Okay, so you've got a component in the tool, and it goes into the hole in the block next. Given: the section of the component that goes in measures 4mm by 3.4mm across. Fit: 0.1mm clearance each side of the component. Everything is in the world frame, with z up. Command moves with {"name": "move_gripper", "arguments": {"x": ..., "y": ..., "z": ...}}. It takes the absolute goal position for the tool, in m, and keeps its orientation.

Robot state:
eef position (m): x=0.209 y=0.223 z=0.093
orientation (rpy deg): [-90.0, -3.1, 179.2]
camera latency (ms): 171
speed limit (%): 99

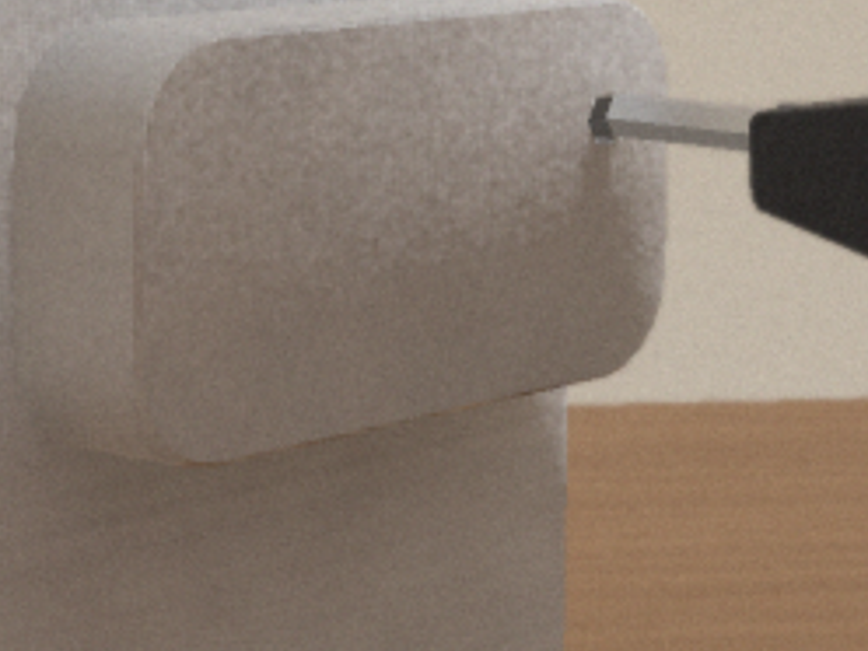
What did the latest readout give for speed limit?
99%
